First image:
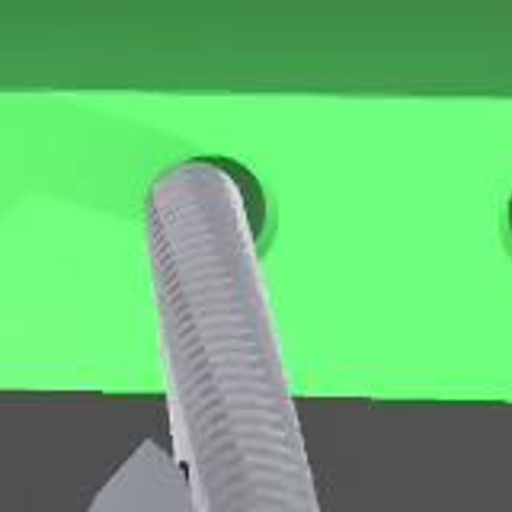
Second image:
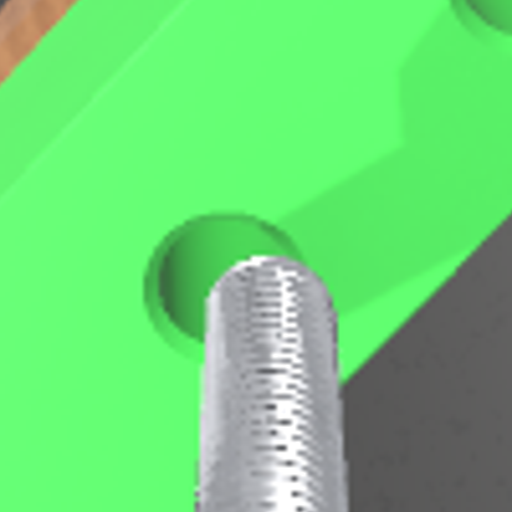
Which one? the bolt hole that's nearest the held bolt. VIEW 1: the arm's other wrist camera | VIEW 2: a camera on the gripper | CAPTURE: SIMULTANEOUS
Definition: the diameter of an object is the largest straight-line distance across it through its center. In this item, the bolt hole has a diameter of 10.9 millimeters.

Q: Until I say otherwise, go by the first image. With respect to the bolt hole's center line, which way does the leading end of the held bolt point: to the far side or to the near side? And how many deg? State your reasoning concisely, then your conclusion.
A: If it were straight, the held bolt would be seen about 28° from end-on
It's seen about 31° from end-on
Its tail end leans 31 - 28 = 3° to the far side, so its leading end points to the near side
Final answer: near side, 3°
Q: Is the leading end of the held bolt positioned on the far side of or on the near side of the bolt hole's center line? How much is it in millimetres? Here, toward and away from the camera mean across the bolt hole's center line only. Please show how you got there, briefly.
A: The first image: leading end at (192,208), bolt hole at (212,214)
The second image: leading end at (271,311), bolt hole at (226,290)
Let g be the gap along the axis, d the offset away from the first image's camera, and s the offset to the right in the first image
s ≈ -2.0 mm
In the first image it looks -0.6 mm out along the axis: 0.48 g + 0.88 d + 0.01 s = -0.6
In the second image it looks 1.9 mm out along the axis: 0.41 g - 0.65 d + 0.64 s = 1.9
Solving: g = 3.6 mm, d = -2.6 mm
Final answer: near side, 2.6 mm
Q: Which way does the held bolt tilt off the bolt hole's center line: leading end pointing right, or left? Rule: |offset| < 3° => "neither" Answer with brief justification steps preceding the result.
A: Leading end at (192,208)
30 mm back along its center line: (233,423)
If it were straight, that would be at (201,413)
The difference has a component of 31.7 px right
At about 12.78 px/mm, that's 31.7 / 12.78 = 2.5 mm
Its tail end leans asin(2.5 / 30) = 5° that way, so its leading end points left
Final answer: left
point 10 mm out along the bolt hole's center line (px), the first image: (216,272)
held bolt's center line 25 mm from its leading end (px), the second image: (271,490)
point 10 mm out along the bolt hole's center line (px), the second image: (234,347)
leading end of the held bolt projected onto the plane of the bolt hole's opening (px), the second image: (268,292)
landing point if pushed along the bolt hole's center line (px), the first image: (191,189)
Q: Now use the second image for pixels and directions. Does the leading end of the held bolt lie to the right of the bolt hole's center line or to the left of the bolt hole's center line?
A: right
